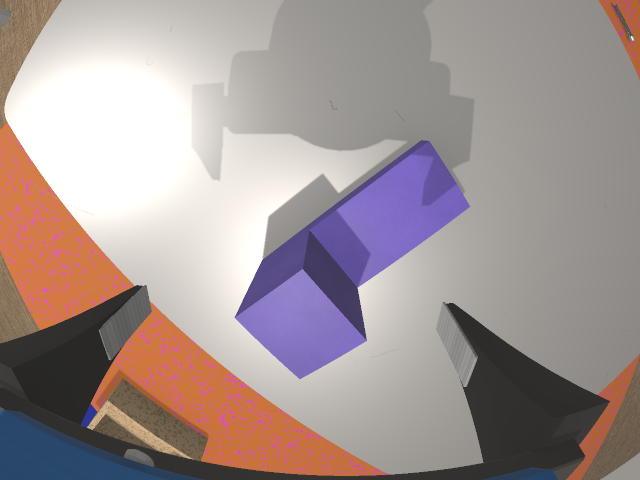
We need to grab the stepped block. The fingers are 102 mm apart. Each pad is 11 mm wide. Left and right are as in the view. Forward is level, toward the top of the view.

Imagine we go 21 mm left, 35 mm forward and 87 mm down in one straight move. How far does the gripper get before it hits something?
About 73 mm
